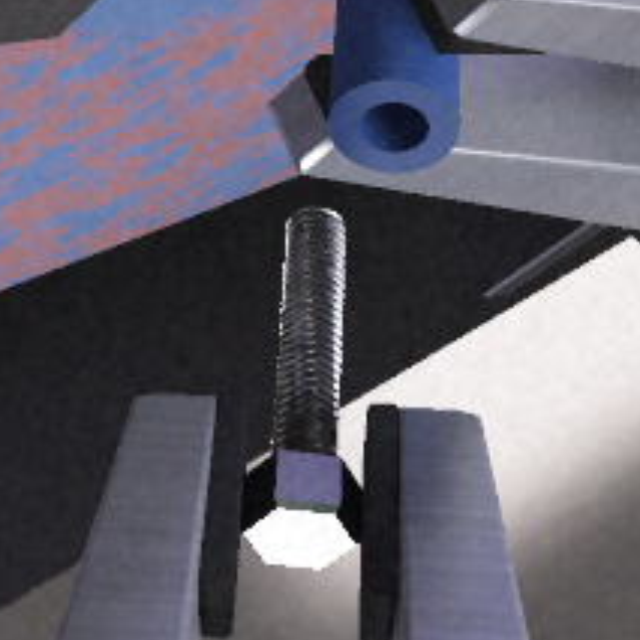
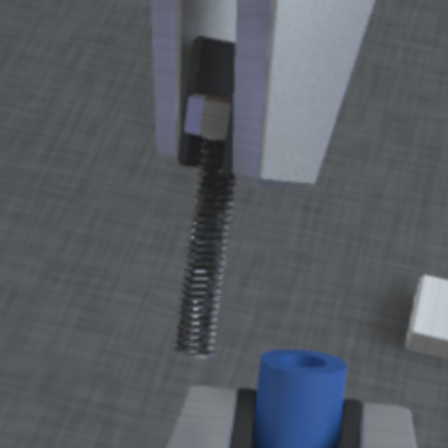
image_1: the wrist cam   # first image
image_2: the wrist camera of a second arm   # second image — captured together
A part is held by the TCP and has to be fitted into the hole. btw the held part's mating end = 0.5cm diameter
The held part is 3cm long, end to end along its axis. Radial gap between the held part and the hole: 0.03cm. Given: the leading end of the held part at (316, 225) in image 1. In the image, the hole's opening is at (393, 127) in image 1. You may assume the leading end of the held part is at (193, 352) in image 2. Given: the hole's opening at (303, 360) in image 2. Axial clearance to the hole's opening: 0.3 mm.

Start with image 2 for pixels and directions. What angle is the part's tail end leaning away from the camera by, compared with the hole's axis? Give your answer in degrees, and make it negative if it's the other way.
1
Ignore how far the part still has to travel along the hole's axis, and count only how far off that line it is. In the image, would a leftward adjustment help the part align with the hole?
No
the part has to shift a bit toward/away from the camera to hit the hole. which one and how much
away, 1.6 mm
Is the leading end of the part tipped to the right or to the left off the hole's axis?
Left
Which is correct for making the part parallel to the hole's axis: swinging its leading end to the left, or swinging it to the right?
Right
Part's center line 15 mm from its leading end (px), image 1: (309, 368)
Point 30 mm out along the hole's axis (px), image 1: (382, 459)
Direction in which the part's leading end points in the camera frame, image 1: [0.04, -0.66, 0.75]
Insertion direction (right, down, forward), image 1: [0.06, -0.69, 0.72]
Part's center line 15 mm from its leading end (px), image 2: (210, 227)
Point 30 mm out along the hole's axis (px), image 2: (328, 110)
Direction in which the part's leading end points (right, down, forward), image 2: [-0.15, 0.98, 0.10]
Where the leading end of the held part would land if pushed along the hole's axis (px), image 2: (192, 355)
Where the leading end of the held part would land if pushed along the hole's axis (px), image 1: (316, 222)
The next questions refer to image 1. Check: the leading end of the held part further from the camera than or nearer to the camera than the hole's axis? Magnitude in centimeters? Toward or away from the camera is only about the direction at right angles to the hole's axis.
1.19 cm further
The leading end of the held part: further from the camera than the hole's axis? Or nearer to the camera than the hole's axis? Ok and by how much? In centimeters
1.19 cm further
